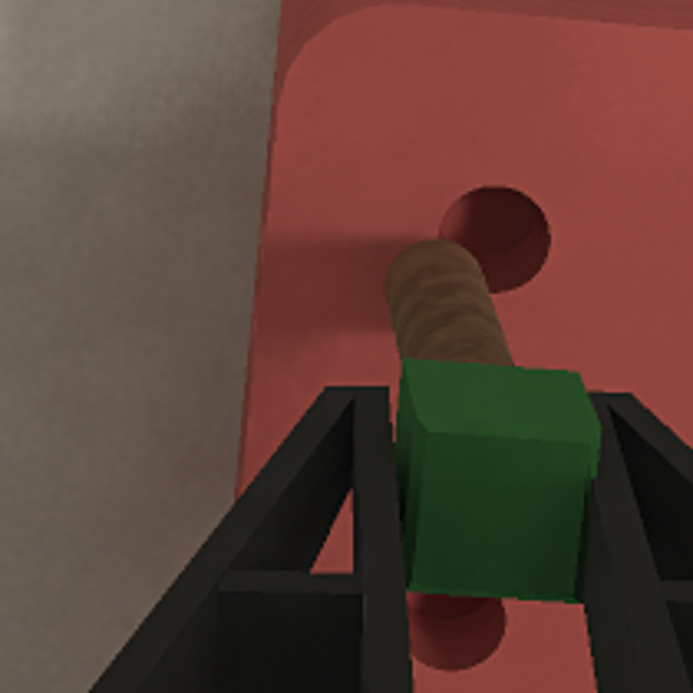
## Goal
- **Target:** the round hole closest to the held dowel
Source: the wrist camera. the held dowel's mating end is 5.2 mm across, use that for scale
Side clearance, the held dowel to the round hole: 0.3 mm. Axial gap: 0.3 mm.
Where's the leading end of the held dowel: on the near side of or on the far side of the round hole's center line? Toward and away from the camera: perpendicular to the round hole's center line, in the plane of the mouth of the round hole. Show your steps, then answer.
Tip at [434, 286], round hole at [494, 239]
Gap along the axis ≈ 0.3 mm
Pushed straight in, it lands at [434, 284]
Its miss has a component of 35.9 px to the far side
Scale that way ≈ 18.27 px/mm
Offset = 35.9 / 18.27 = 2.0 mm
So: Far side
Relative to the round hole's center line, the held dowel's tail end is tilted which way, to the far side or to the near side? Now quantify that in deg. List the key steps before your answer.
Tip at [434, 286]
20 mm back along its center line: [476, 431]
If it were straight, that would be at [453, 442]
The difference has a component of 7.0 px to the near side
At about 20.81 px/mm, that's 7.0 / 20.81 = 0.3 mm
Its tail end leans asin(0.3 / 20) = 1° that way, so its tip points to the far side
So: Near side, 1°
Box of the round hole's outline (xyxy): [437, 185, 550, 293]
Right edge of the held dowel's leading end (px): [483, 278]
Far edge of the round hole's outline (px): [502, 292]
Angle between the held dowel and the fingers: 5°
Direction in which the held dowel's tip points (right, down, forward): [-0.03, -0.17, 0.98]
